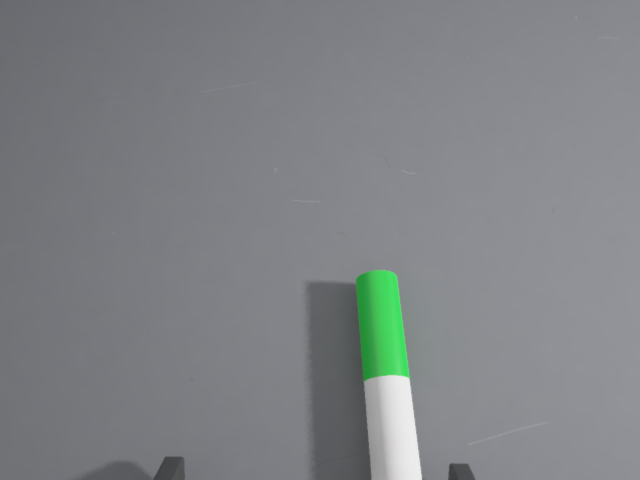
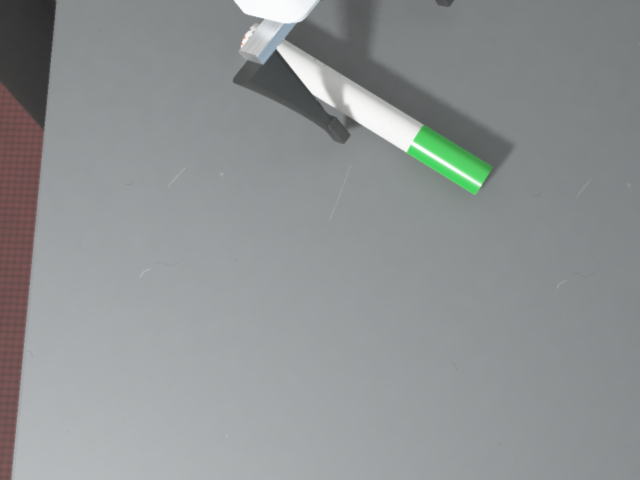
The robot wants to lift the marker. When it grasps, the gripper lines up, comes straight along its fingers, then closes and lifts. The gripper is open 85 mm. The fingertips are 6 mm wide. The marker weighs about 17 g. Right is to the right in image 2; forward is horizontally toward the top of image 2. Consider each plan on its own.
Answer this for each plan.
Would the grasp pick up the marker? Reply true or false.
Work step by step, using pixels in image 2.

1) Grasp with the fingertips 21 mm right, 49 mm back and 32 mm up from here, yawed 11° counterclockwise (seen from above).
Open fingertips: (409, 221) and (484, 63)
Their height above the table: 41 mm
Way in: clear.
Between the pads: nothing. They close 30 mm short of it.
Answer: false

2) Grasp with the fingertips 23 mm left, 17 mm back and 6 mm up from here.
Open fingertips: (300, 161) and (399, 31)
Their height above the table: 15 mm
Way in: clear.
The fingers overlap it by 3 mm from their tips.
They meet a corner or a slope.
That's too steep for friction to hold.
Answer: false

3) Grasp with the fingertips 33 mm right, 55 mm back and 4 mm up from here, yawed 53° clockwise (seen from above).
Open fingertips: (379, 172) and (552, 170)
Their height above the table: 13 mm
Way in: clear.
The fingers overlap it by 7 mm from their tips.
They meet a corner or a slope.
That's too steep for friction to hold.
Answer: false

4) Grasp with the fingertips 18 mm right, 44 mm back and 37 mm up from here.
Open fingertips: (389, 200) and (495, 58)
Their height above the table: 46 mm
Way in: clear.
Between the pads: nothing. They close 37 mm short of it.
Answer: false
